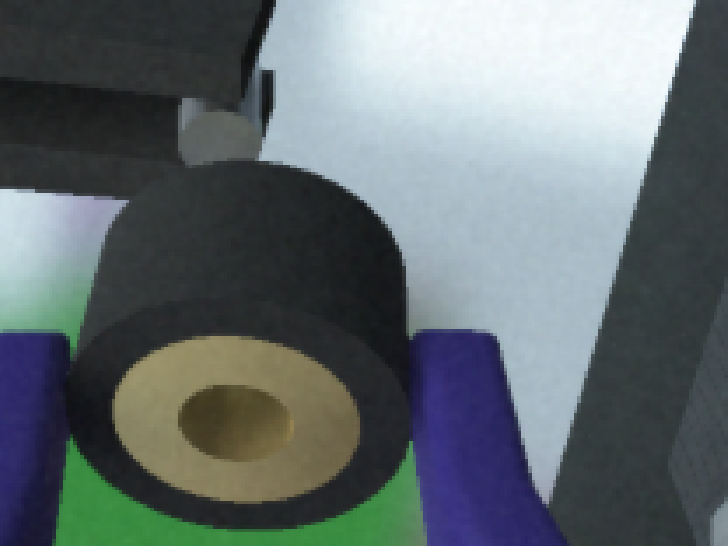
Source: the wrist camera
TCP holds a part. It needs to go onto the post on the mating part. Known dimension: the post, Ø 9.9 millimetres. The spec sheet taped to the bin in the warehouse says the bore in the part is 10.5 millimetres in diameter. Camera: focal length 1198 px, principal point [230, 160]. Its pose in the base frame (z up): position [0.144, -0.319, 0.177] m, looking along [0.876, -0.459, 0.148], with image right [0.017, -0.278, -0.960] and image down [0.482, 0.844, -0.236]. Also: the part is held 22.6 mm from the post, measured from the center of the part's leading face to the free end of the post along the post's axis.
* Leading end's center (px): [252, 276]
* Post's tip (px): [220, 145]
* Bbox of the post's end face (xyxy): [178, 111, 261, 177]
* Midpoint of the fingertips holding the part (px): [240, 361]
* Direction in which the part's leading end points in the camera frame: [0.09, -0.60, 0.79]
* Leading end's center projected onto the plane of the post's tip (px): [250, 146]
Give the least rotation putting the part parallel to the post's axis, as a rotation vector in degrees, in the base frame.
[-5, -2, 0]
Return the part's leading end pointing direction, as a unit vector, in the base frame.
[0.41, -0.90, 0.17]
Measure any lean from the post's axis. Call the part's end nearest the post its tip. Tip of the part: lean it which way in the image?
Left
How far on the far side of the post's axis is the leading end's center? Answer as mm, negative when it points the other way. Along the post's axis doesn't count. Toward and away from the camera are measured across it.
0.2
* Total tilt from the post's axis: 5°
